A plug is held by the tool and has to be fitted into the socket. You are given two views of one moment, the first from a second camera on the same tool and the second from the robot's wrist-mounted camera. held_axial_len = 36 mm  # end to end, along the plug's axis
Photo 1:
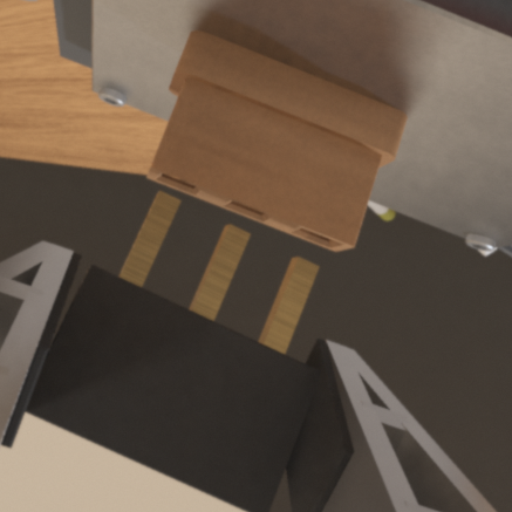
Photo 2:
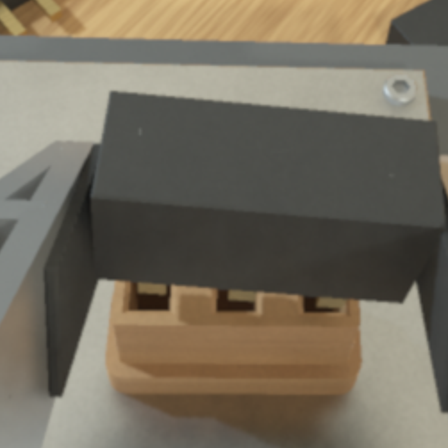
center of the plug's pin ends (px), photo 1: (237, 229)
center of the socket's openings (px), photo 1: (247, 211)
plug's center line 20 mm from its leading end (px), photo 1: (185, 351)
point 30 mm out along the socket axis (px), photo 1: (181, 397)
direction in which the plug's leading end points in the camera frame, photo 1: [0.41, -0.87, 0.27]
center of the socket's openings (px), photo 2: (237, 289)
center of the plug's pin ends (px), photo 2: (242, 287)
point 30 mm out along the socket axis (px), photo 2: (243, 187)
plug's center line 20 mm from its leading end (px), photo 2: (257, 221)
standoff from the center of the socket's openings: 3.5 mm
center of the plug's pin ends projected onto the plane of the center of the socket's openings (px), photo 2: (241, 297)
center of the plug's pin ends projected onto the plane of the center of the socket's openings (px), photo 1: (245, 208)

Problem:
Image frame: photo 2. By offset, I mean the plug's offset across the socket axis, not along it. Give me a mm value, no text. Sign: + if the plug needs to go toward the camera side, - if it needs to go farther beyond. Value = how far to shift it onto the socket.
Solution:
-1.1

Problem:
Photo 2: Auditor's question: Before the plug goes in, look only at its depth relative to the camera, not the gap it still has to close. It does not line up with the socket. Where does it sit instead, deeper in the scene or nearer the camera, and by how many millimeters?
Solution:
Nearer the camera, 1.1 mm

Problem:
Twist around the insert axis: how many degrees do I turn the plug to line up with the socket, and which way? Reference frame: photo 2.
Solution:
2°, counterclockwise

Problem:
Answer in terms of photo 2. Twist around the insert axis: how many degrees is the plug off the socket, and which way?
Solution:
2°, clockwise

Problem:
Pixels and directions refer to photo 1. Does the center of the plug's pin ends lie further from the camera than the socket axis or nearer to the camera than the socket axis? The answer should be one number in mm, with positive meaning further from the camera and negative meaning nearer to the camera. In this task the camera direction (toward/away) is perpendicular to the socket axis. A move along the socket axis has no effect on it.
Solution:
-1.2

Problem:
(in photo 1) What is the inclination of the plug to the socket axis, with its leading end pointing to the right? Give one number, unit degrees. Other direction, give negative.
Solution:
4

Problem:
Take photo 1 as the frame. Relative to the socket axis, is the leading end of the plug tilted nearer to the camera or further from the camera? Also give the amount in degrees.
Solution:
1 deg further
